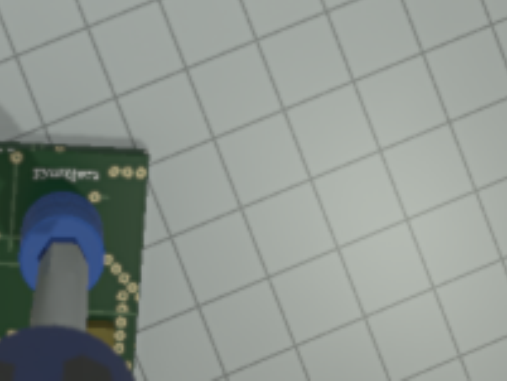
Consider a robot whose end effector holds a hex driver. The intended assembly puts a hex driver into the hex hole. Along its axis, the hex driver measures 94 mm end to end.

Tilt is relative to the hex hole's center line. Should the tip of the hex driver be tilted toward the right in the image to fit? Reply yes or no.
no
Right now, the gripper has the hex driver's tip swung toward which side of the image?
Right
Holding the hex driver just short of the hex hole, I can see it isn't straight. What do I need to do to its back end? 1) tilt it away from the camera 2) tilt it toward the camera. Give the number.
1
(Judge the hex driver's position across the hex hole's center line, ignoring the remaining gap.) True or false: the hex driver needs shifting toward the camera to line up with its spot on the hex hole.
False
